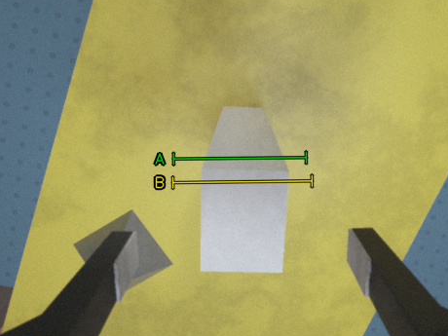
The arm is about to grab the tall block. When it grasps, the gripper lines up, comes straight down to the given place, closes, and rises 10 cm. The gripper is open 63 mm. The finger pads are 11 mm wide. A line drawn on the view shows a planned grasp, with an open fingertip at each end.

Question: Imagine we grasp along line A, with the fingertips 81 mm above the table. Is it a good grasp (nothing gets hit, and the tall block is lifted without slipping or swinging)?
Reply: Yes.
